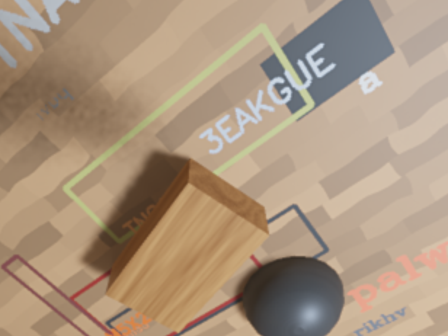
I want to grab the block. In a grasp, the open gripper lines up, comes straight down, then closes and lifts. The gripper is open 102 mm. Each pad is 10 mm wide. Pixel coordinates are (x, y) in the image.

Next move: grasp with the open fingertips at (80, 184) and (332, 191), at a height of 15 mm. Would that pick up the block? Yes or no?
No
